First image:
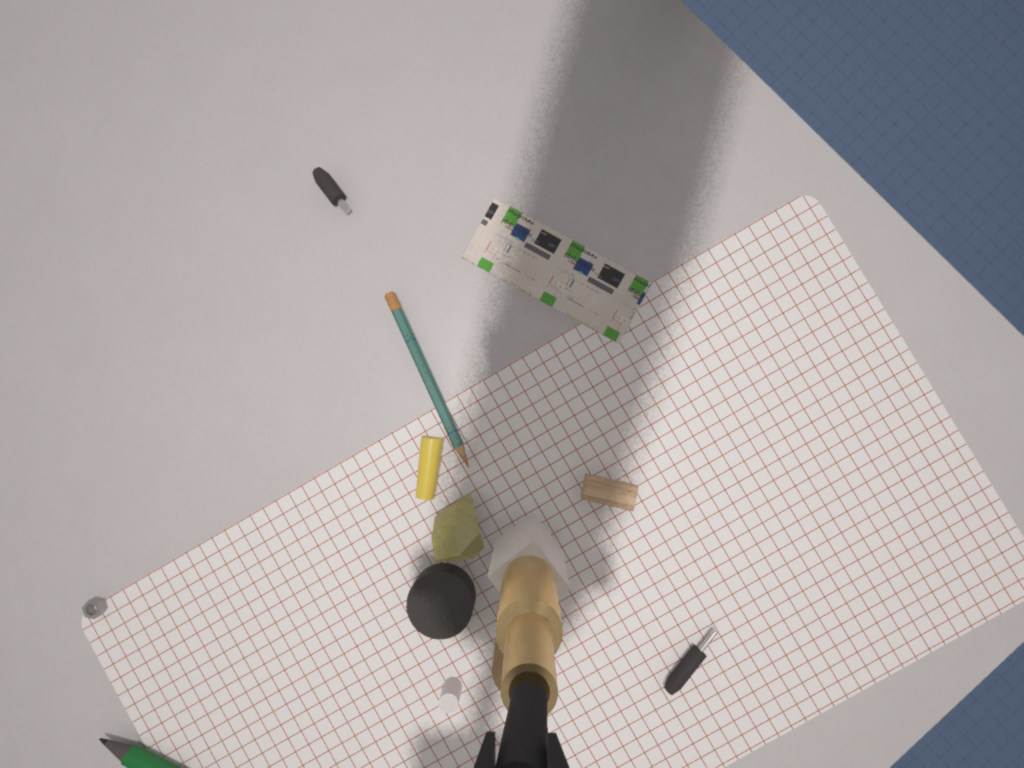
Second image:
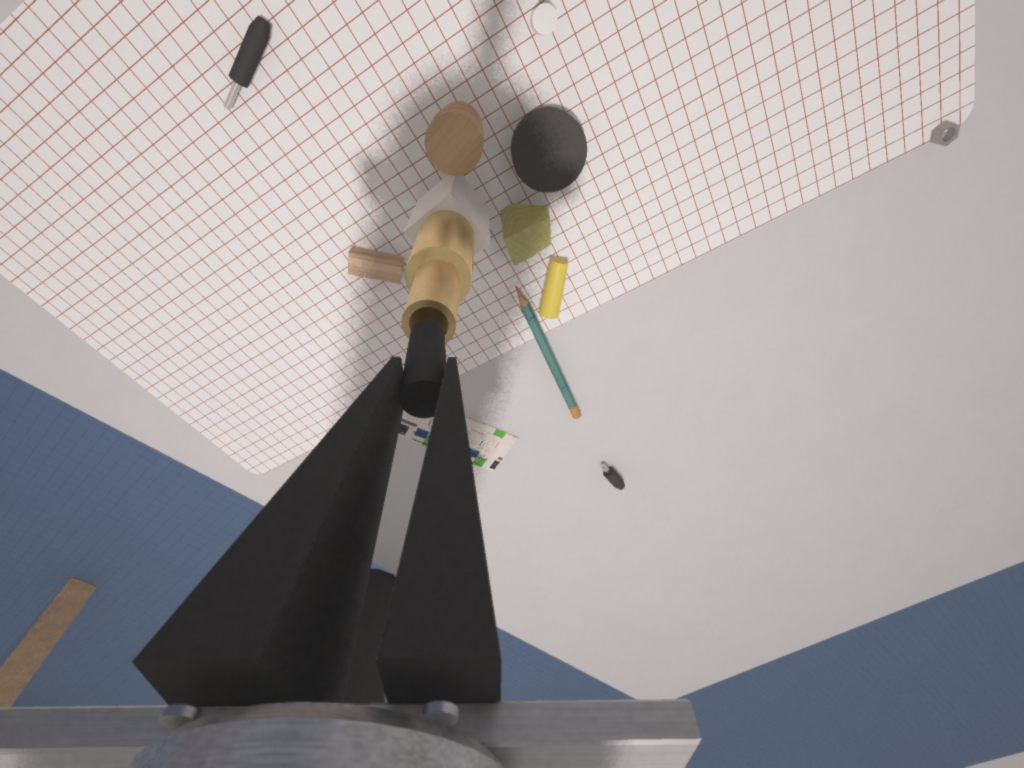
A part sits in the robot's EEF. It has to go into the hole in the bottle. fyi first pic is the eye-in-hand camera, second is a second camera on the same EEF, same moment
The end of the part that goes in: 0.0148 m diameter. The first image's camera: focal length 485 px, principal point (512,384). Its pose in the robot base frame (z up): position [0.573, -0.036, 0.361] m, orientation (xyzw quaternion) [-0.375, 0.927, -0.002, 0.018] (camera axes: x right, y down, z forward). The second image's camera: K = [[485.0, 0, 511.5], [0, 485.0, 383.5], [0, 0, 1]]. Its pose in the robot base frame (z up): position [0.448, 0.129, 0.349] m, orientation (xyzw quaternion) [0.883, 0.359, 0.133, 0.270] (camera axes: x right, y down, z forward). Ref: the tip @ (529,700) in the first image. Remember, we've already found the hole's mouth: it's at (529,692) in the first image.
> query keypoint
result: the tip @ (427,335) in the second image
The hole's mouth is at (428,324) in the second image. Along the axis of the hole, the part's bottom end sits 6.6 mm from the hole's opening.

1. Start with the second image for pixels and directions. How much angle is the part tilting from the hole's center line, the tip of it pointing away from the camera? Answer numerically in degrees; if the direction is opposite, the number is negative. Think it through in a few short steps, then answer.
Tip at (427,335)
30 mm back along its center line: (424,379)
If it were straight, that would be at (418,378)
The difference has a component of 0.2 px away from the camera
At about 2.4 px/mm, that's 0.2 / 2.4 = 0.1 mm
Its rear end leans asin(0.1 / 30) = 0° that way
Answer: 0
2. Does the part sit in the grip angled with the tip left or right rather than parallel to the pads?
Left
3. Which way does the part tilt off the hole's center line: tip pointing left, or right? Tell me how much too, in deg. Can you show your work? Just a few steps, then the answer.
Tip at (427,335)
30 mm back along its center line: (424,379)
If it were straight, that would be at (418,378)
The difference has a component of 6.6 px right
At about 2.99 px/mm, that's 6.6 / 2.99 = 2.2 mm
Its rear end leans asin(2.2 / 30) = 4° that way, so its tip points left
Answer: 4° left
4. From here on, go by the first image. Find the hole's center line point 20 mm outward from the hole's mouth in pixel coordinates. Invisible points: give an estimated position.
(529,729)
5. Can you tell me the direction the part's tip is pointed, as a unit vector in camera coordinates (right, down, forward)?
[0.10, 0.04, 0.99]
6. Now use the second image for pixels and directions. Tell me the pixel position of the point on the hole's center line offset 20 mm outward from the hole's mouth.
(423,350)
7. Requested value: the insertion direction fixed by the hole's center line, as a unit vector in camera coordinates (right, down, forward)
[-0.04, -0.57, 0.82]
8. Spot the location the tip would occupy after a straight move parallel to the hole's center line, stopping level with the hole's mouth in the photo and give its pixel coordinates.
(429,327)
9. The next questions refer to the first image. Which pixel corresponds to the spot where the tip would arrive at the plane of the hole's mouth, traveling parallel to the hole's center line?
(529,689)
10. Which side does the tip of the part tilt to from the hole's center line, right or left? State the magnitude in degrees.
4° right
